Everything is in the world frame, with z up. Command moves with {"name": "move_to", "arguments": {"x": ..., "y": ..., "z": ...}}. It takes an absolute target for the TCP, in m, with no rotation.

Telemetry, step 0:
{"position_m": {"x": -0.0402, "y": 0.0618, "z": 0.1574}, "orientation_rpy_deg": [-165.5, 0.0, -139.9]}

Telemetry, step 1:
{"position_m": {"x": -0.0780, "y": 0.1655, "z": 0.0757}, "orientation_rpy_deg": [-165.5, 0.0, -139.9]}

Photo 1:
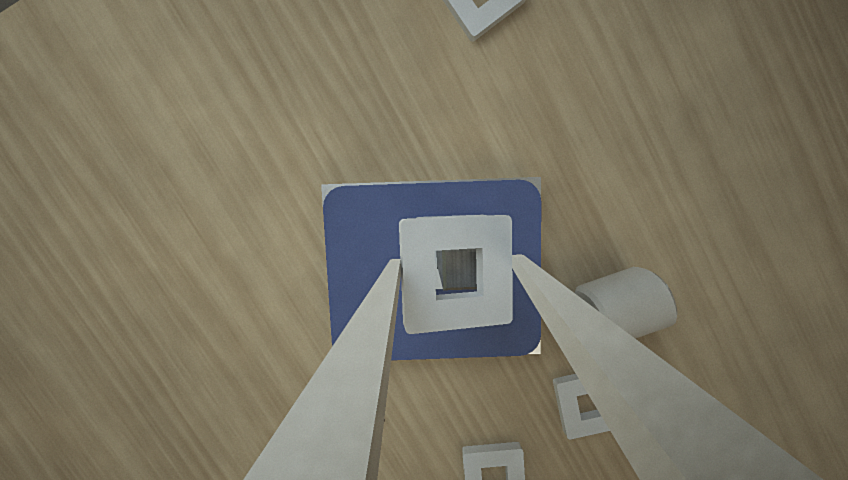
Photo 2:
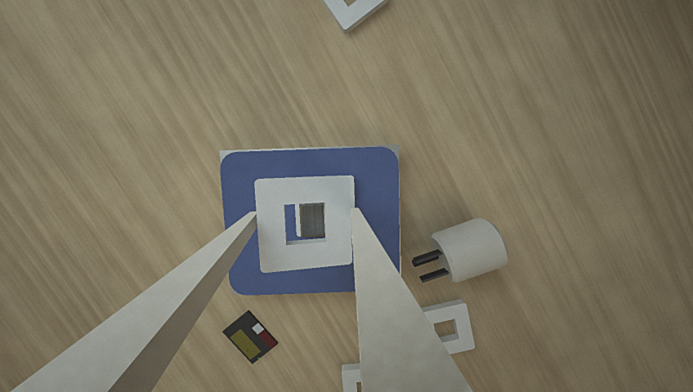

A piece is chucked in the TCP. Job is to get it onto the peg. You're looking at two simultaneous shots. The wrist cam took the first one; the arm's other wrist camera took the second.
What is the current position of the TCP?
{"x": -0.0780, "y": 0.1655, "z": 0.0757}
